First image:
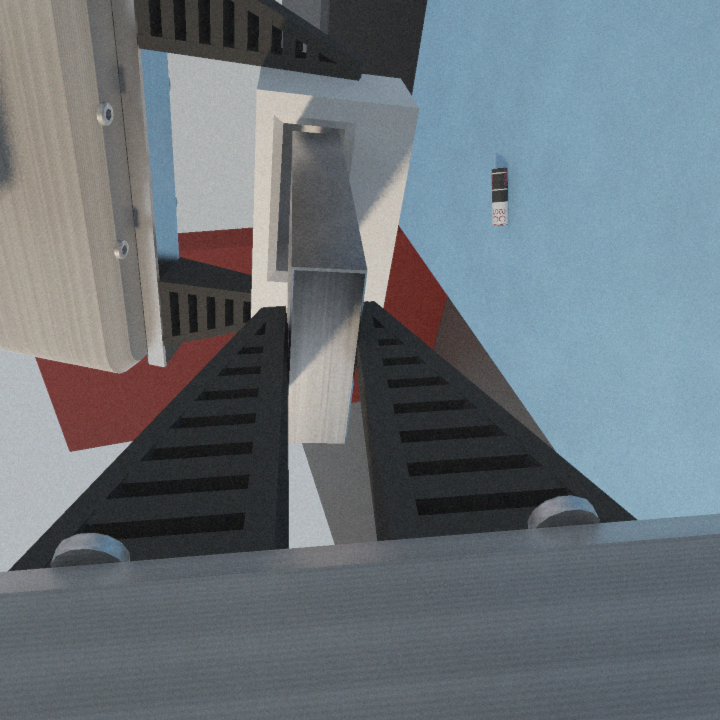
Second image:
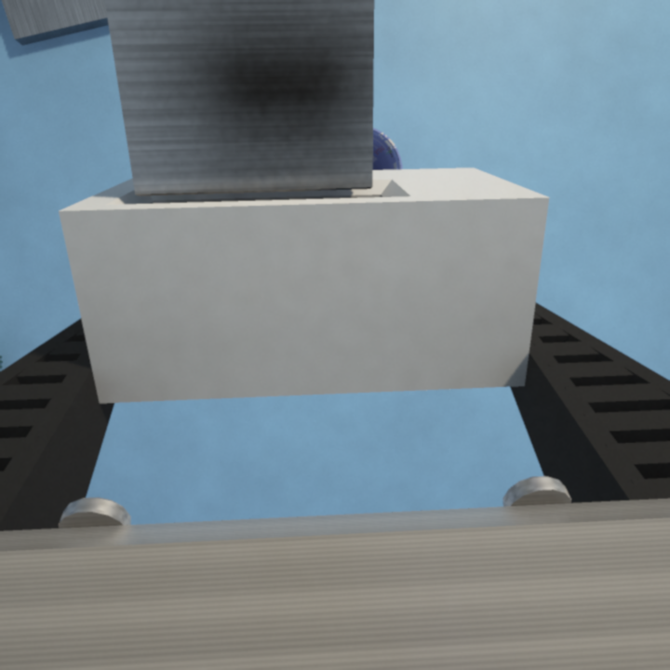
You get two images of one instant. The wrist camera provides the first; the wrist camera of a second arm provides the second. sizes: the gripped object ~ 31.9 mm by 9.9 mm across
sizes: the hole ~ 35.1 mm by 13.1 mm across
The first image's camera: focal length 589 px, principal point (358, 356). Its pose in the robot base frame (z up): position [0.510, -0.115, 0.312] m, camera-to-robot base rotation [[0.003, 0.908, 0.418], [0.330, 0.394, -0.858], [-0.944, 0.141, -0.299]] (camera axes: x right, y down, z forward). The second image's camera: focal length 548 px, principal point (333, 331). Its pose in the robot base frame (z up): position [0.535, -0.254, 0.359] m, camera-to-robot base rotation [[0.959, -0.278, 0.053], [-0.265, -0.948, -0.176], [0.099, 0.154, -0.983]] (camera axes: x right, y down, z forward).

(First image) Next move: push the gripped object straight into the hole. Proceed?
Yes. It's lined up and straight, so push it straight in.

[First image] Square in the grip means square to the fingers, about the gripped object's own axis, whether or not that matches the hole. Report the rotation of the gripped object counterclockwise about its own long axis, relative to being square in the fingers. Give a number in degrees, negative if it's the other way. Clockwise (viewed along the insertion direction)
-6.5
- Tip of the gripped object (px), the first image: (312, 205)
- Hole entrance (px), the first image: (308, 208)
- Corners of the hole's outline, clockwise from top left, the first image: (283, 125), (345, 132), (329, 278), (275, 274)
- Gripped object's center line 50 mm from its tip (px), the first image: (320, 332)
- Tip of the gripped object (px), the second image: (257, 187)
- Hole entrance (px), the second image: (264, 190)
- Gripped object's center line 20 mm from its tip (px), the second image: (246, 29)
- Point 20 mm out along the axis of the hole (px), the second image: (253, 31)
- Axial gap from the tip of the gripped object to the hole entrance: 0.4 mm
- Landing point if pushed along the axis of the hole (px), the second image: (257, 190)
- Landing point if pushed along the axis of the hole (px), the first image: (312, 204)
